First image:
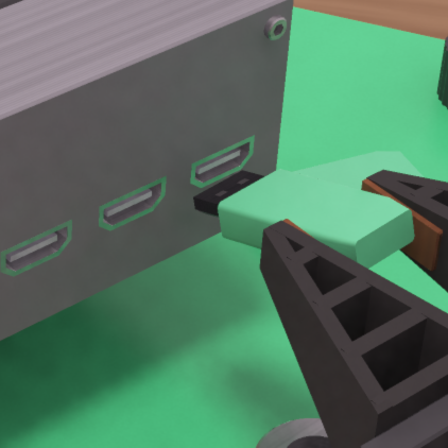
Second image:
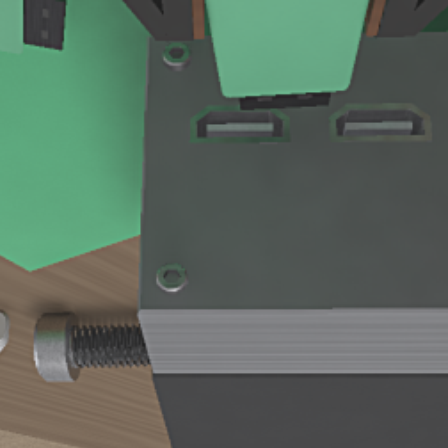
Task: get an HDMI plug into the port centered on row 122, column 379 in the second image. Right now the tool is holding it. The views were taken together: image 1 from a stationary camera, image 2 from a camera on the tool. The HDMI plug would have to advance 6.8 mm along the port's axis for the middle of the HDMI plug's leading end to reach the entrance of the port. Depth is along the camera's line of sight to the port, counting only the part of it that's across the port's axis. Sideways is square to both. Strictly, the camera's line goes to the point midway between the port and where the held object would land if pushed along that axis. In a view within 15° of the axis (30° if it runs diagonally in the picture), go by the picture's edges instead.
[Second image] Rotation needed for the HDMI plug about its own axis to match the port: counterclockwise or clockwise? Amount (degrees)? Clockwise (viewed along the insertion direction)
0°
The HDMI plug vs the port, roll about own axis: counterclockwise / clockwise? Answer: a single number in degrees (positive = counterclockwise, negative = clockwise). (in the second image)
0
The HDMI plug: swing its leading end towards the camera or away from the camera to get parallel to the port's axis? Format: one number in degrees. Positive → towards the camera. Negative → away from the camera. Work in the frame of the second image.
18
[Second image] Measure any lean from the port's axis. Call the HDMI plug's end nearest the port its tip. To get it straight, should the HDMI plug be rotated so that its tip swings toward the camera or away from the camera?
Toward the camera
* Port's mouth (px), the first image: (132, 205)
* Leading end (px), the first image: (218, 193)
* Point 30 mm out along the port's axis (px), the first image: (233, 284)
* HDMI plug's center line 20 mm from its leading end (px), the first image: (292, 214)
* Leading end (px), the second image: (284, 94)
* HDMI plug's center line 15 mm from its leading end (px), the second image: (285, 49)
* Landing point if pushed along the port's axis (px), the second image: (280, 122)
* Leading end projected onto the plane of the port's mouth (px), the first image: (196, 176)
